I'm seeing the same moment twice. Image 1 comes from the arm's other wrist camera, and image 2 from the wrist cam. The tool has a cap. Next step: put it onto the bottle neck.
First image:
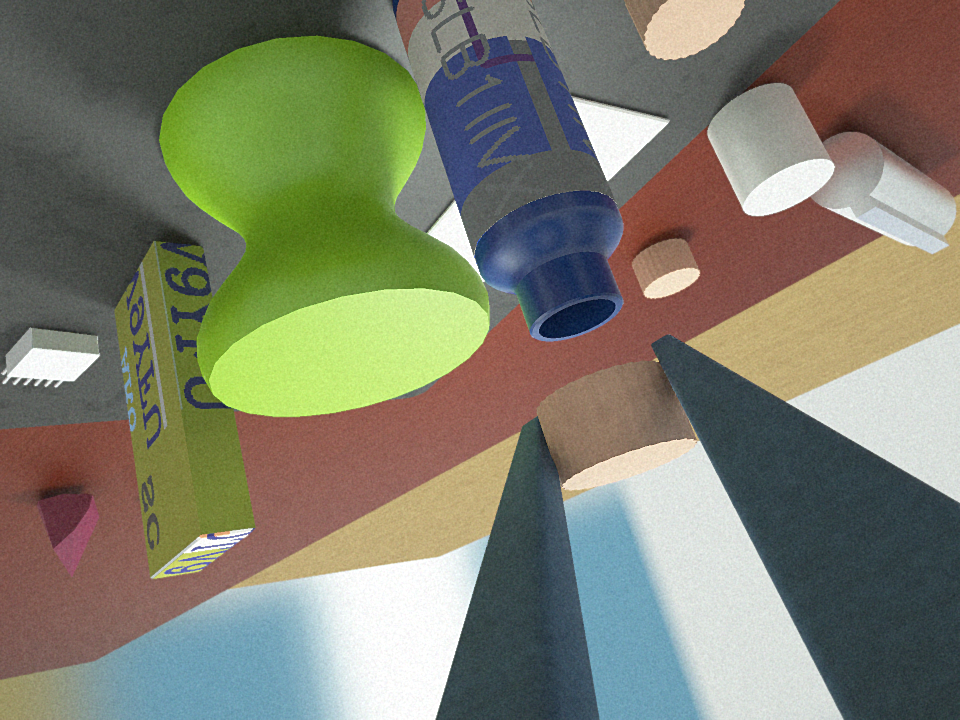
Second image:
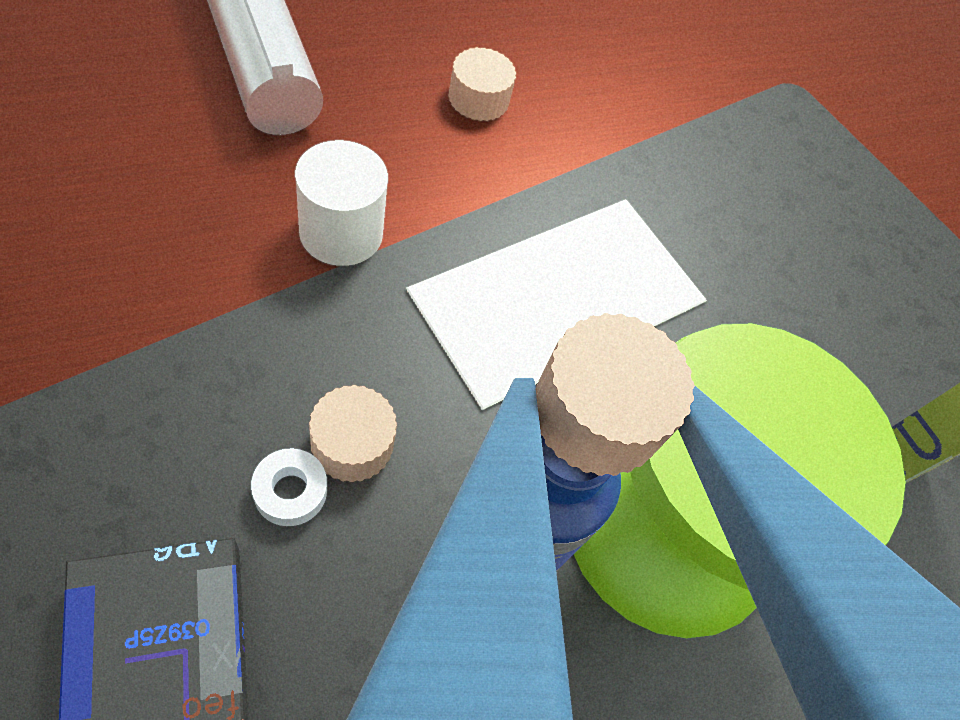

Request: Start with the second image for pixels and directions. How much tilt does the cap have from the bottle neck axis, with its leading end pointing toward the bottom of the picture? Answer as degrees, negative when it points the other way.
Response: 0.0
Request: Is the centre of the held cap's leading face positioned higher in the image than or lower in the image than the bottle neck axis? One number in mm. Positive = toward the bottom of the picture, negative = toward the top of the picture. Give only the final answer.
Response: -0.9
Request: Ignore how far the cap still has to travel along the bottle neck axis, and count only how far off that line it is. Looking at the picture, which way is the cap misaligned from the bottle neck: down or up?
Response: Up
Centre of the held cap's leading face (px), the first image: (601, 390)
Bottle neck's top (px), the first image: (577, 319)
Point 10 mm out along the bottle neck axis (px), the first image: (594, 365)
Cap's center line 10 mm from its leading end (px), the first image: (619, 439)
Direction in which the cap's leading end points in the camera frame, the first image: [-0.28, -0.89, 0.35]
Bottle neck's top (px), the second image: (574, 445)
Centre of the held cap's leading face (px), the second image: (598, 411)
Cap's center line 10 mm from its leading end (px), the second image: (614, 388)
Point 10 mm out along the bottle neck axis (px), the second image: (588, 426)
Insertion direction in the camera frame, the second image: [-0.16, 0.48, 0.86]
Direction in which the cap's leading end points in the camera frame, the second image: [-0.16, 0.48, 0.86]
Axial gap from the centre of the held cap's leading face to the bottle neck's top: 14.9 mm
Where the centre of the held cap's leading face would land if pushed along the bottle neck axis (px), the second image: (577, 441)
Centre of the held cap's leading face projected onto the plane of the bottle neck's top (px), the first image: (575, 322)
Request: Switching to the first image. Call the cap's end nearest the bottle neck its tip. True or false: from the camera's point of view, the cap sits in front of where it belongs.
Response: False
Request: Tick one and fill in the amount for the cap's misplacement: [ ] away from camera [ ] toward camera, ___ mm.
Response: Away from camera, 1.0 mm
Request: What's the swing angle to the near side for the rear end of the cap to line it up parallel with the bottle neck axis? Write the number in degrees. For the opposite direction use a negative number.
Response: 0.0
